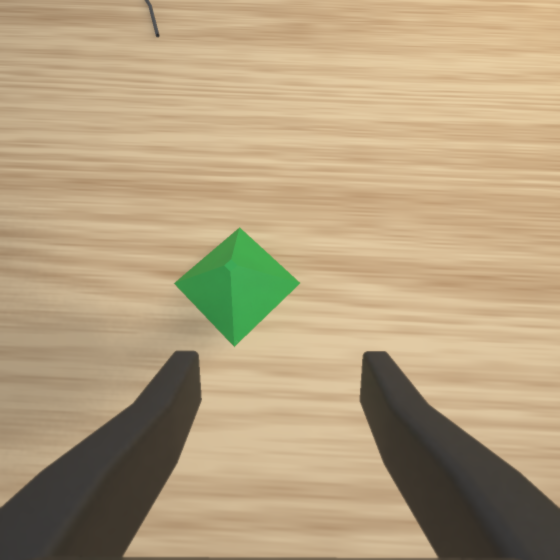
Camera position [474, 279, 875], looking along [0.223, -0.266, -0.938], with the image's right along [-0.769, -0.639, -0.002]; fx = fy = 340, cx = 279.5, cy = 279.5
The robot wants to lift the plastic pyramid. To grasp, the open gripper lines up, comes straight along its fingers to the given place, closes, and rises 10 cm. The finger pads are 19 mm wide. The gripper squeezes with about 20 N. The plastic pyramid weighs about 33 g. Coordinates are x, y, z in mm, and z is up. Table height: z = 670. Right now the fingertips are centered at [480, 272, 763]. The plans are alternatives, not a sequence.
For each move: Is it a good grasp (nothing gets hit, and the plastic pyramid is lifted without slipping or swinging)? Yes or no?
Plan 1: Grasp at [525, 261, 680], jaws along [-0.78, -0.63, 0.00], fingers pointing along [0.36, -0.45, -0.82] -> No
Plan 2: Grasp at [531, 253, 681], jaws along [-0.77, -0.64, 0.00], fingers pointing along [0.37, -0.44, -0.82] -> No
